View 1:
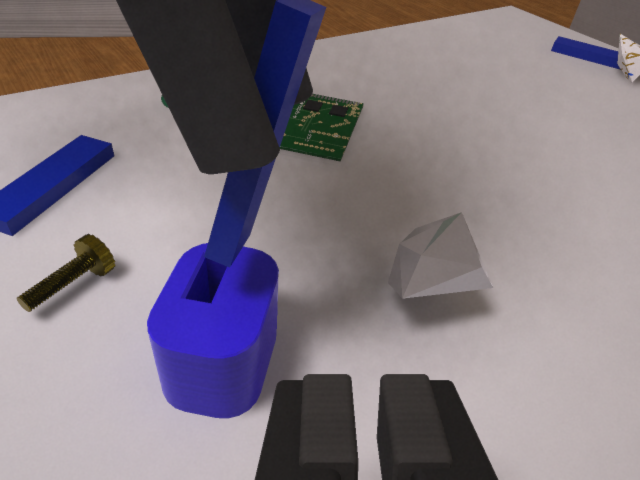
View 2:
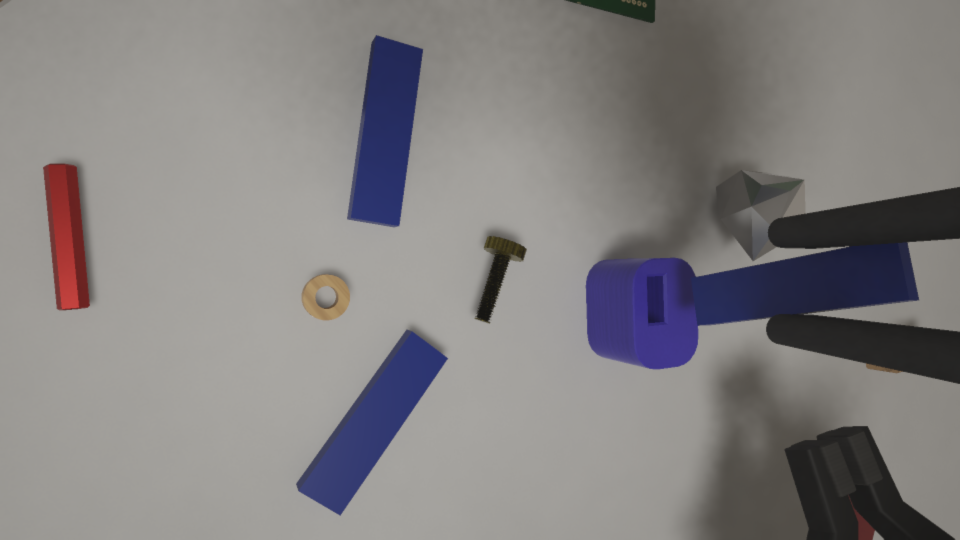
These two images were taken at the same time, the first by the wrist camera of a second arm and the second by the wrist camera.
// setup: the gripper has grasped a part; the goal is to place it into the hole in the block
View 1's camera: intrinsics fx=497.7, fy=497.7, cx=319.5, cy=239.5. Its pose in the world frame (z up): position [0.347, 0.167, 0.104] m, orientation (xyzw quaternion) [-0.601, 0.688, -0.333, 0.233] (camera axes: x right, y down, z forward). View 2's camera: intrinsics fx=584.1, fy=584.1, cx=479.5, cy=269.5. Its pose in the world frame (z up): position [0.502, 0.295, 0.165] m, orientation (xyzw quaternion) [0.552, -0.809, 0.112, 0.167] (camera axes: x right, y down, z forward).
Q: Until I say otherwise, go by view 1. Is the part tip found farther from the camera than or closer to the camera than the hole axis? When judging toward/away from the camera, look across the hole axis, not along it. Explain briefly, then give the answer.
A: View 1: leading end at (228, 245), hole at (208, 276)
View 2: leading end at (700, 301), hole at (657, 299)
Let g be the gap along the axis, d the offset away from view 1's camera, and s the offset to the right in view 1
s ≈ 5.7 mm
In view 1 it looks 7.1 mm out along the axis: 0.69 g + 0.72 d - 0.02 s = 7.1
In view 2 it looks 13.3 mm out along the axis: 0.65 g - 0.36 d + 0.67 s = 13.3
Solving: g = 13.2 mm, d = -2.6 mm
So: Closer
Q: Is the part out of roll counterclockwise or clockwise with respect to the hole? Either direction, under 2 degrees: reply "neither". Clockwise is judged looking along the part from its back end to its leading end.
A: Clockwise
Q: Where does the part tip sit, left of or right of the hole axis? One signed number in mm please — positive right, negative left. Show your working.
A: Leading end at (228, 245), hole at (208, 276)
Gap along the axis ≈ 13.2 mm
Pushed straight in, it lands at (230, 281)
Its miss has a component of 21.7 px right
Scale that way ≈ 3.82 px/mm
Offset = 21.7 / 3.82 = 5.7 mm
So: 5.7
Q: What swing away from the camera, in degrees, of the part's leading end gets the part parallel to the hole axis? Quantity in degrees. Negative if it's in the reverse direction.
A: 5
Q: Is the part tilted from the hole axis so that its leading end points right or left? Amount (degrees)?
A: 16 degrees left
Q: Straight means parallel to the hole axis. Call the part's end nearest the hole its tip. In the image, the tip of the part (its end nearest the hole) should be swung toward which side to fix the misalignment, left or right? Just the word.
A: right
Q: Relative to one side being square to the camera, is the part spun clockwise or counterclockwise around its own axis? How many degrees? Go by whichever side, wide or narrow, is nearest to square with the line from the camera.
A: 10 degrees clockwise
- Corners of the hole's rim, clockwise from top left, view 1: (205, 254), (229, 258), (211, 301), (184, 296)
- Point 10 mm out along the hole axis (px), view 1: (205, 249)
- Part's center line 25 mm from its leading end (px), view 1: (255, 158)
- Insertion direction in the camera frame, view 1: [-0.08, 0.74, 0.67]
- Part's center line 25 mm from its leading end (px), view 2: (775, 289)
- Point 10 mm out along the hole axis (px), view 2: (677, 301)
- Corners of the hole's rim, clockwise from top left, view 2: (648, 276), (664, 275), (666, 322), (649, 323)
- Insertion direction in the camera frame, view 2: [-0.39, 0.00, 0.92]
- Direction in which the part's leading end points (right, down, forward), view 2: [-0.59, 0.18, 0.79]
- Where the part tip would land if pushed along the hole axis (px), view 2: (671, 299)
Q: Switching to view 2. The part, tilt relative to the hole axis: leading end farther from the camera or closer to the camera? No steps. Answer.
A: Closer
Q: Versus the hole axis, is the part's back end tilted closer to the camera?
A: No
